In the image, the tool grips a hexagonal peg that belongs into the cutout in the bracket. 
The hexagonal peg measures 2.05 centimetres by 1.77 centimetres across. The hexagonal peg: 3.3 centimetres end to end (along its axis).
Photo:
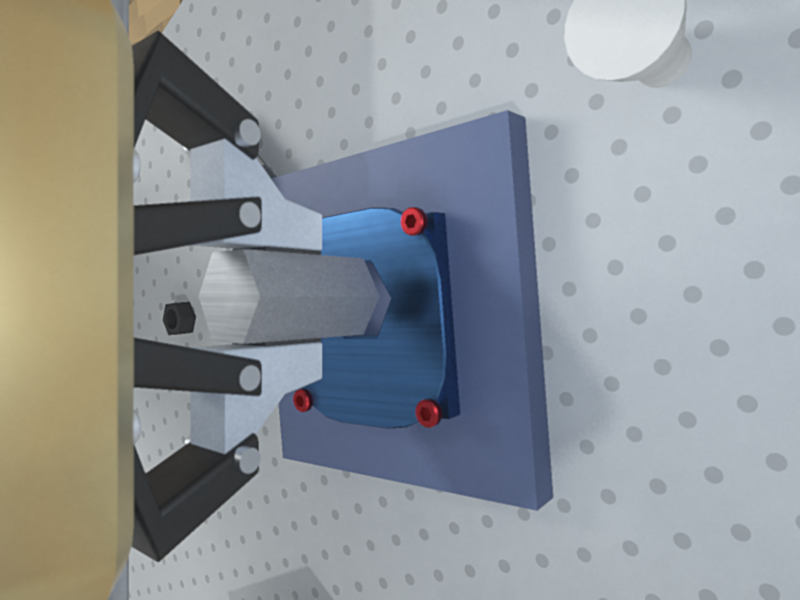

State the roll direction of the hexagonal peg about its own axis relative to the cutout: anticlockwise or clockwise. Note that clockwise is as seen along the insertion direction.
clockwise

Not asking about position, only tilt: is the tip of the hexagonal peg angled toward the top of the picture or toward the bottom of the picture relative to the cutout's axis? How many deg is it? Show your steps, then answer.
Tip at (347,296)
30 mm back along its center line: (240,296)
If it were straight, that would be at (240,305)
The difference has a component of 9.3 px toward the top of the picture
At about 5.06 px/mm, that's 9.3 / 5.06 = 1.8 mm
Its rear end leans asin(1.8 / 30) = 3° that way, so its tip points toward the bottom of the picture
Answer: 3° down

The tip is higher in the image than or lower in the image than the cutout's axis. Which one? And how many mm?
1.2 mm higher

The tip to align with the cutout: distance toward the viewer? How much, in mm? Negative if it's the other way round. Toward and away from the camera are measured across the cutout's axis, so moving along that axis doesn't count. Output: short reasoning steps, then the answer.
Tip at (347,296), cutout at (357,300)
Gap along the axis ≈ 10.9 mm
Pushed straight in, it lands at (377,293)
Its miss has a component of 20.9 px toward the viewer
Scale that way ≈ 2.86 px/mm
Offset = 20.9 / 2.86 = 7.3 mm
Answer: -7.3

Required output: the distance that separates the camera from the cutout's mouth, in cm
14.8 cm

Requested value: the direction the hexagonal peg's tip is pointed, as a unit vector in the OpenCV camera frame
[0.63, 0.00, 0.77]

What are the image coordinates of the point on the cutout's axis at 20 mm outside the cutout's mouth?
(298,306)

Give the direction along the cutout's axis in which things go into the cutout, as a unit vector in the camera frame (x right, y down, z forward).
[0.63, -0.06, 0.77]

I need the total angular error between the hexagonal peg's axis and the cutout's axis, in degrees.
3
